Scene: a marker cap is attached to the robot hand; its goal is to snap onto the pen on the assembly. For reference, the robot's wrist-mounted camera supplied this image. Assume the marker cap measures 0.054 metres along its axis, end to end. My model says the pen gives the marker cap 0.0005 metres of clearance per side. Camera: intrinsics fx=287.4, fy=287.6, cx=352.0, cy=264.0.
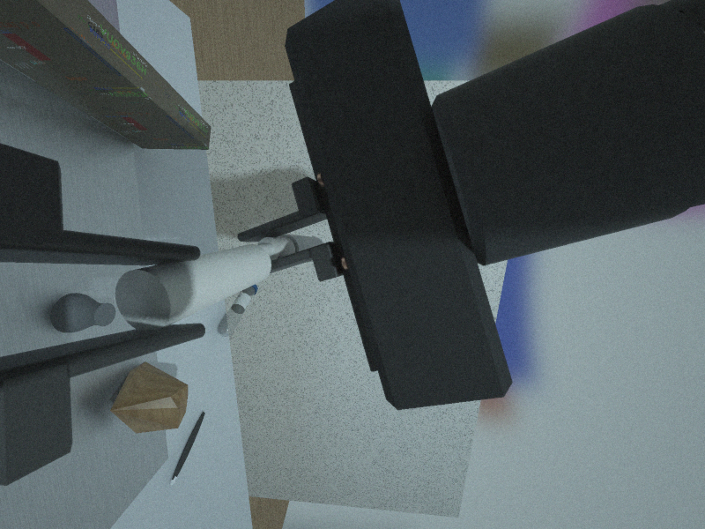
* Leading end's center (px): (253, 263)
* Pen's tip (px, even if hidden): (256, 250)
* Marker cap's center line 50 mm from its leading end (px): (154, 297)
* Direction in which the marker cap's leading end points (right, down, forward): [0.20, -0.19, 0.96]
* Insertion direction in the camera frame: [0.20, -0.06, 0.98]
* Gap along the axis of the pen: 1.2 mm
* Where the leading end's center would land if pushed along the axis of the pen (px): (255, 263)
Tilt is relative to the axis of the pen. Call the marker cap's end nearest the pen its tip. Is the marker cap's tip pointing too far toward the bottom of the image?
No
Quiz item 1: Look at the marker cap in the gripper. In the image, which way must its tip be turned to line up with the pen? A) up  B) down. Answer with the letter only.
B
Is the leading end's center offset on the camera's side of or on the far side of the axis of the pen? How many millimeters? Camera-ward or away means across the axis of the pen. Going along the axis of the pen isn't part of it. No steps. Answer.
Far side, 1.0 mm
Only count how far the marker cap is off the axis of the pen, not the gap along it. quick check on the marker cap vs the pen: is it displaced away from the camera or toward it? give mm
away from the camera, 1.0 mm
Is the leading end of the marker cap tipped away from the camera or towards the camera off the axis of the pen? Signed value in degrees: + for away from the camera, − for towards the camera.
-1
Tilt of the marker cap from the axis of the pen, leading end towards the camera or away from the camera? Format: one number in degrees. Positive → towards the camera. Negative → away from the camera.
1
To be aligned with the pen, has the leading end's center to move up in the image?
Yes
